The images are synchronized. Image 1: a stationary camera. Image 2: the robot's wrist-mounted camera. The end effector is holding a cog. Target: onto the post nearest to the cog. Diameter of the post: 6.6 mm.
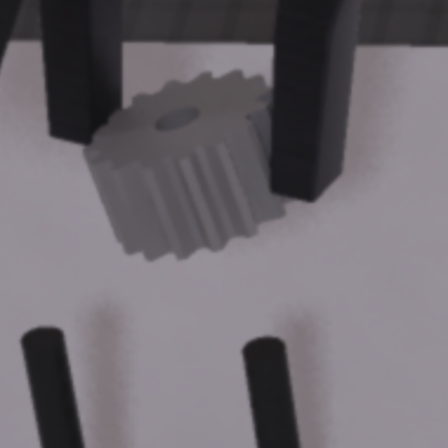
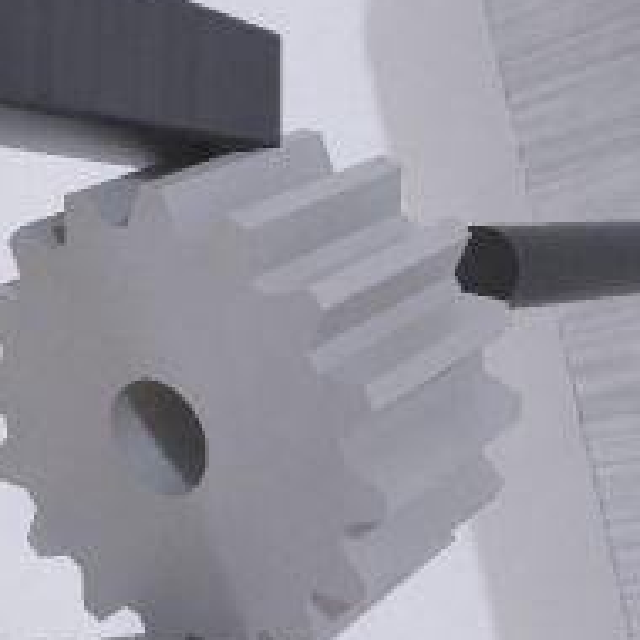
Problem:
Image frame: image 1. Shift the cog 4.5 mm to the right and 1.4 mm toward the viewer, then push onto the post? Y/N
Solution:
No. Swing the cog's rear end 11 degrees to the right and 7 degrees toward the viewer, pivoting on its leading end. Then make that move, and guide it straight on.
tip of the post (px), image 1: (263, 348)
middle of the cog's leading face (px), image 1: (211, 209)
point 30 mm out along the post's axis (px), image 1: (238, 177)
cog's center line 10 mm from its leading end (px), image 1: (188, 150)
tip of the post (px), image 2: (478, 269)
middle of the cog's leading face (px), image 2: (308, 355)
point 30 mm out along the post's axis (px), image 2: (236, 287)
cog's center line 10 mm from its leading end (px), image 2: (212, 408)
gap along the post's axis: 24.5 mm
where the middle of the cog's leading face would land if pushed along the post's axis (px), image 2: (494, 329)
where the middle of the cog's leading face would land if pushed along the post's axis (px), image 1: (232, 348)
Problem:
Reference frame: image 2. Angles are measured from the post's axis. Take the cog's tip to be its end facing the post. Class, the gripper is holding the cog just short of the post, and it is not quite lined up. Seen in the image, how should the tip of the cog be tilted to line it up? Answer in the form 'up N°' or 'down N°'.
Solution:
down 13°
